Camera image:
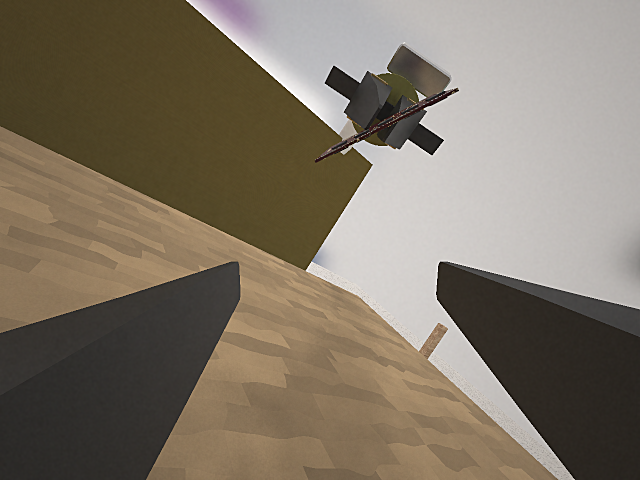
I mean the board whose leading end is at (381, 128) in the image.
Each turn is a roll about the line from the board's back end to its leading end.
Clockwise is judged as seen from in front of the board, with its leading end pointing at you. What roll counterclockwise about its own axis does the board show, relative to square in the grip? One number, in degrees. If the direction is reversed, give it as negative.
-32
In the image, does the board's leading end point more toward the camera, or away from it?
Toward
